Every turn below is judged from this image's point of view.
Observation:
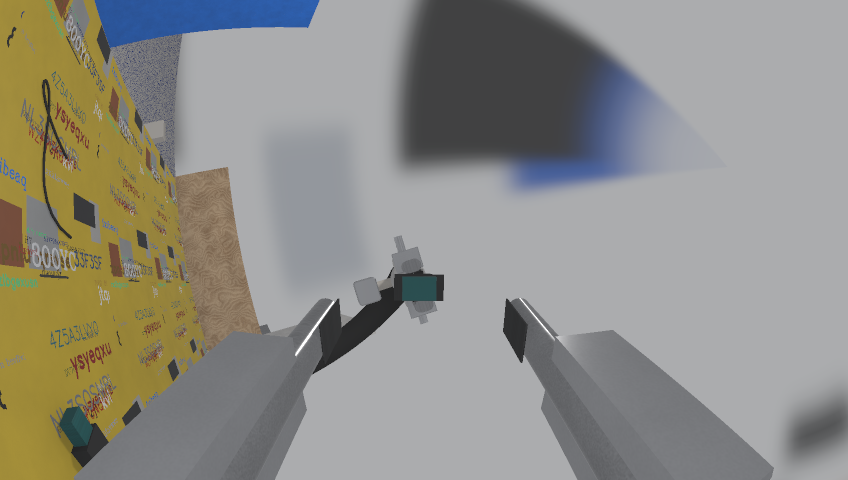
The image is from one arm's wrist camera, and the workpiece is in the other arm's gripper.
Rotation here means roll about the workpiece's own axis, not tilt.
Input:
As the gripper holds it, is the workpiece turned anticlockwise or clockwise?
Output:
clockwise
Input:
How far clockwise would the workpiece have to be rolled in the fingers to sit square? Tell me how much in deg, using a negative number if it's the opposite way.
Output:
-18
